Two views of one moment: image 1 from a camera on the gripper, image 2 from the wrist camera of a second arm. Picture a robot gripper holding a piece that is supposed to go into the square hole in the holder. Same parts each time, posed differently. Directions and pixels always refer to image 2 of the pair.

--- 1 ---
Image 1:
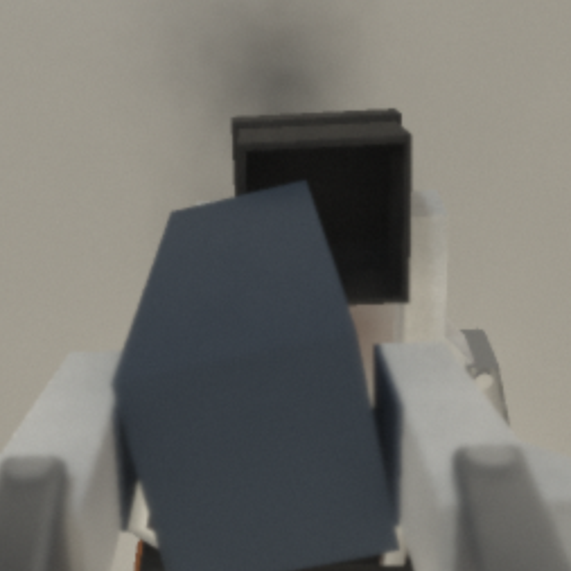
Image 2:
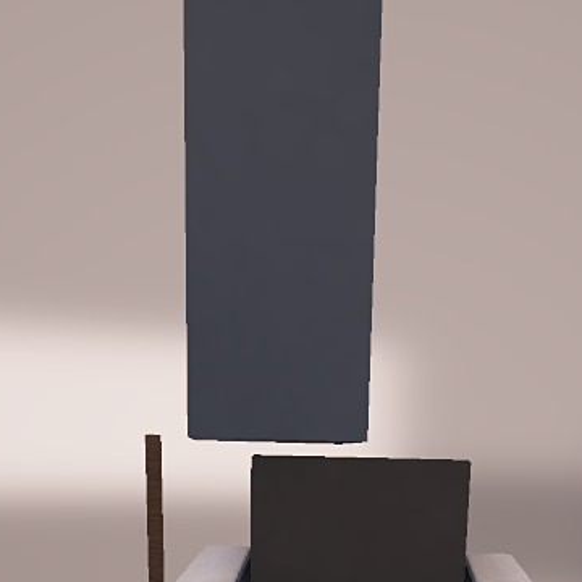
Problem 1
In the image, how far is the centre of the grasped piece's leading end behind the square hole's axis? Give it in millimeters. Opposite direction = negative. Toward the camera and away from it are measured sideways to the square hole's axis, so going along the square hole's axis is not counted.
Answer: -5.7
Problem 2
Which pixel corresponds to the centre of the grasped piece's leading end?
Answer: [273, 441]
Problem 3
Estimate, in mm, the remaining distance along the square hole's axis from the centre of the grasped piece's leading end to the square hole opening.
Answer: 2.5 mm

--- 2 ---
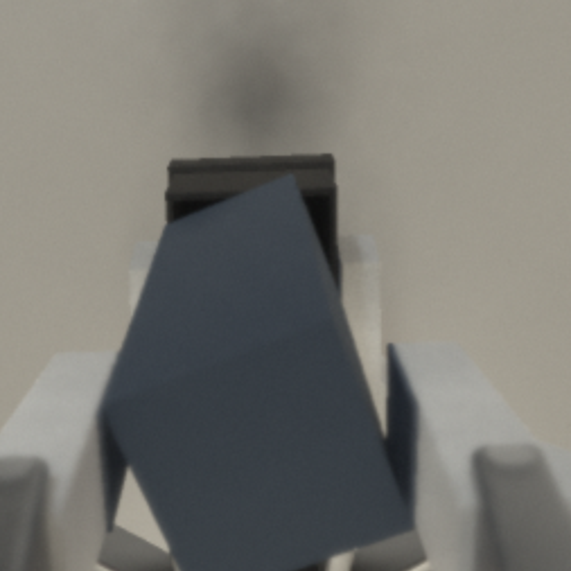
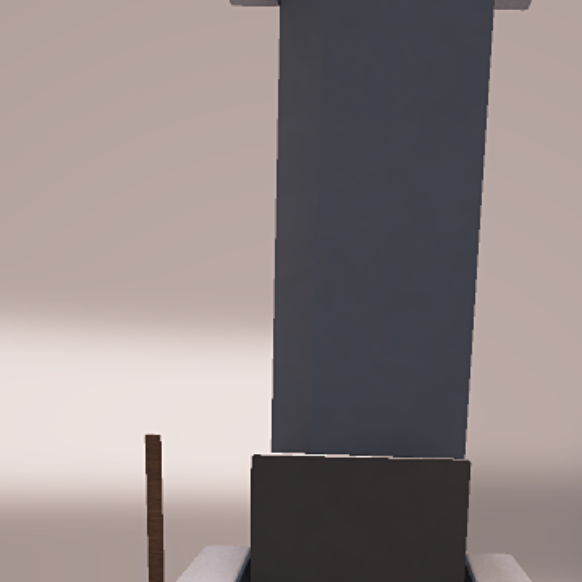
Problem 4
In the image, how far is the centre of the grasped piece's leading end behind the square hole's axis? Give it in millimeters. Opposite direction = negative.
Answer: 2.9
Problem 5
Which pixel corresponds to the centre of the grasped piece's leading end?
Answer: [361, 455]
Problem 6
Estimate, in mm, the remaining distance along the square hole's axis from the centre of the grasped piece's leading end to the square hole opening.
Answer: 0.3 mm
